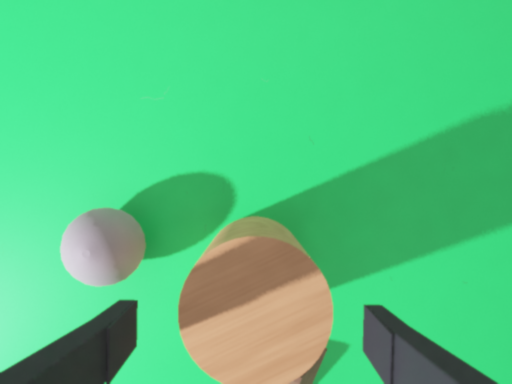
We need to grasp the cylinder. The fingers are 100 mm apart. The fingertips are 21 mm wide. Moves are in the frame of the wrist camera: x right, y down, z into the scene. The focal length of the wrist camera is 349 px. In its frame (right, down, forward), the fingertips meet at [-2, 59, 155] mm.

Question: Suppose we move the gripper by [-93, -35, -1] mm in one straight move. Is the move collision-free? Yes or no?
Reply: No
